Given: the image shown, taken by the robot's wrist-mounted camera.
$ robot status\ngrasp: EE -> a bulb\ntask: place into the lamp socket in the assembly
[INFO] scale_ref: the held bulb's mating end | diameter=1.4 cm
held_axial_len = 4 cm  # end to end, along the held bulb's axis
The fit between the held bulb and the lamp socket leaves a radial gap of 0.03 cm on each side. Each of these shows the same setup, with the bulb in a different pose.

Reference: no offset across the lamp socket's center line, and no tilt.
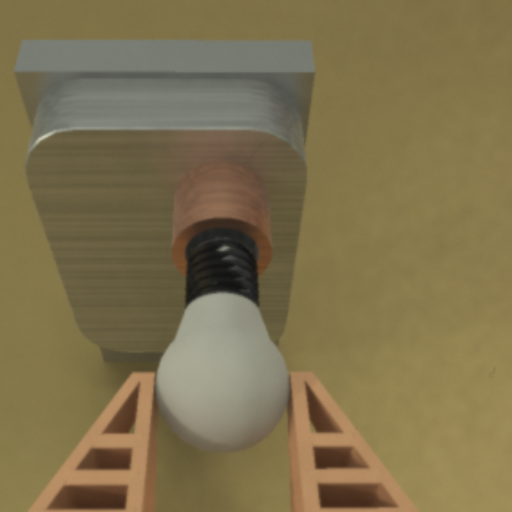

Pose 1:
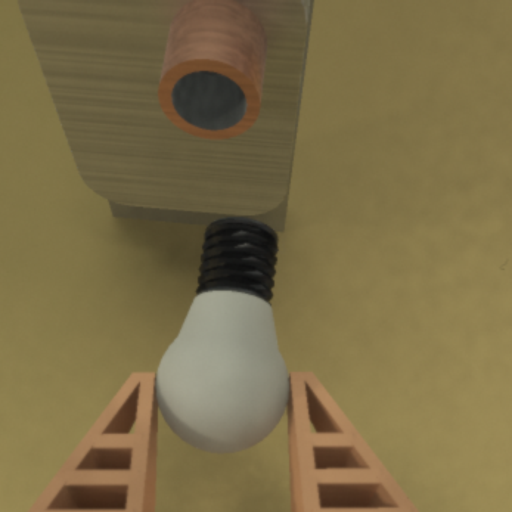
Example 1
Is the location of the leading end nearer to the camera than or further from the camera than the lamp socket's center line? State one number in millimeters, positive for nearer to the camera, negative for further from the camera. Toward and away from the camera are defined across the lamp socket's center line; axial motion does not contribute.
-2
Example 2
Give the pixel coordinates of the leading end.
(242, 234)

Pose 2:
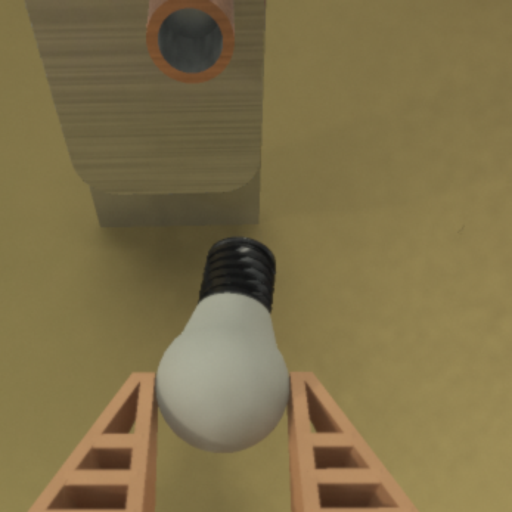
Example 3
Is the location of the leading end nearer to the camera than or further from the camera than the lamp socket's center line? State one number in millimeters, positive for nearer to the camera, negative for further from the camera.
-11
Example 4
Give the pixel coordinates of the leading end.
(241, 260)

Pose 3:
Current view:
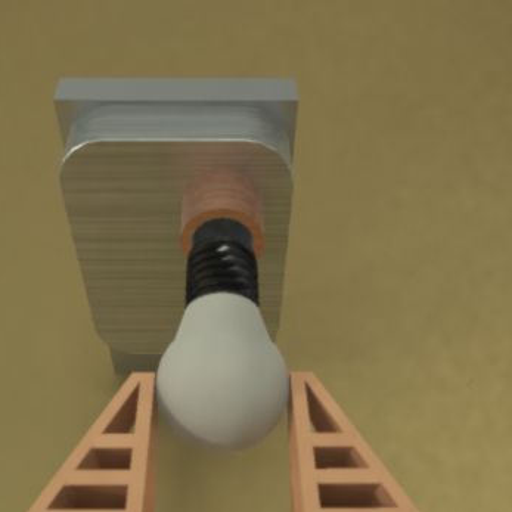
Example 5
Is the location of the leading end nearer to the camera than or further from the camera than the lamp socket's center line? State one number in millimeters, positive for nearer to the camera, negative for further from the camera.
13
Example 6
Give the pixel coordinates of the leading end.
(222, 259)

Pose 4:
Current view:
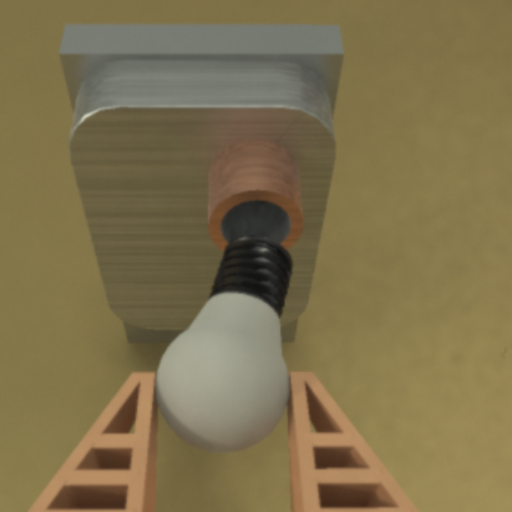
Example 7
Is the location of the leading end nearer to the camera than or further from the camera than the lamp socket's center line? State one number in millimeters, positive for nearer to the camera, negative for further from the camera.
4
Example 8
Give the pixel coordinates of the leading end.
(259, 258)

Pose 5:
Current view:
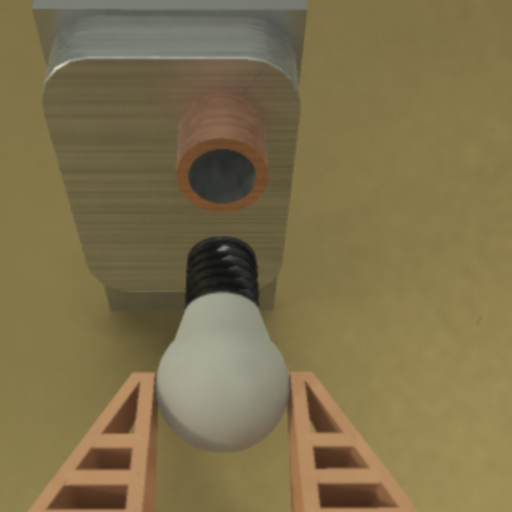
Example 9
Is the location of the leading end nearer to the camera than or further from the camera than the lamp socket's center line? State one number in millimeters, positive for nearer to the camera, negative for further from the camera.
0
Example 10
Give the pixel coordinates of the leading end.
(221, 259)

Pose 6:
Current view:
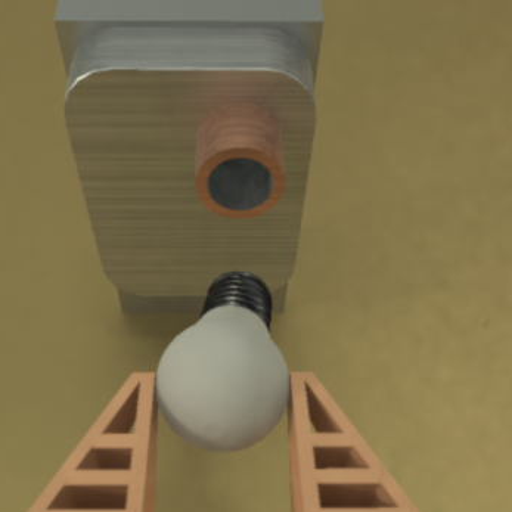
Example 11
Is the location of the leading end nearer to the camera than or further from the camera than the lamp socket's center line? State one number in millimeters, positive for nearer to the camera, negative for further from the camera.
-7
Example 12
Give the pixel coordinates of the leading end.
(239, 299)
